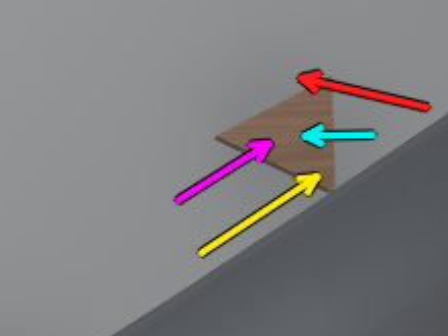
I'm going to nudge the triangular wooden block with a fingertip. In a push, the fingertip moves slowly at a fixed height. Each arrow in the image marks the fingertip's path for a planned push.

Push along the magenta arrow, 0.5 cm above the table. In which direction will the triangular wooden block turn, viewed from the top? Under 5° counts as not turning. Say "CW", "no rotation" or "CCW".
CW
